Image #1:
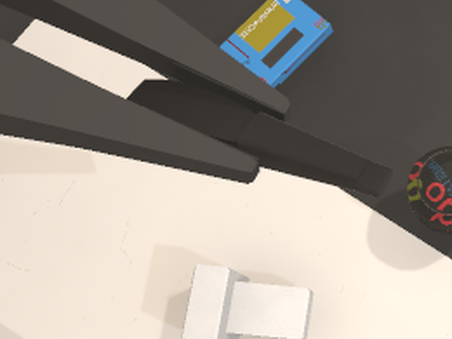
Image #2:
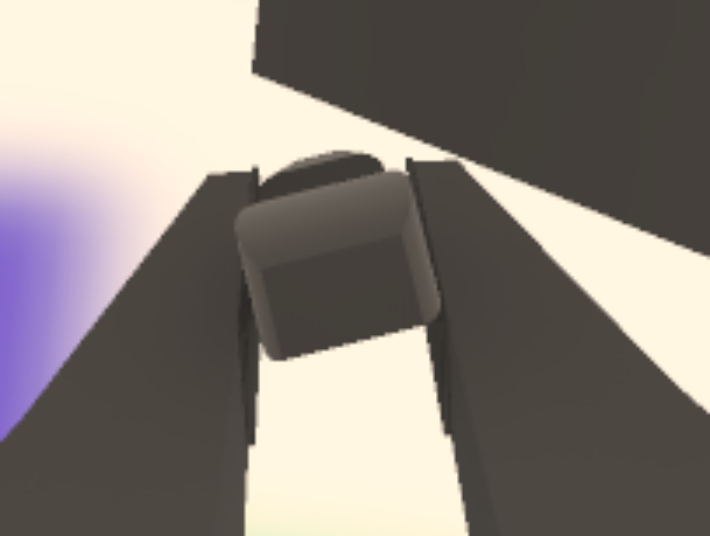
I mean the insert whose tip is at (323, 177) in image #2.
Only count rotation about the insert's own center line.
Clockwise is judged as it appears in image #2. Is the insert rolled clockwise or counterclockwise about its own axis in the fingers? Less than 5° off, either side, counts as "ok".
Counterclockwise
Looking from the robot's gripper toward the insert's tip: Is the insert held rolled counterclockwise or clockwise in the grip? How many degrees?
Counterclockwise, 11°
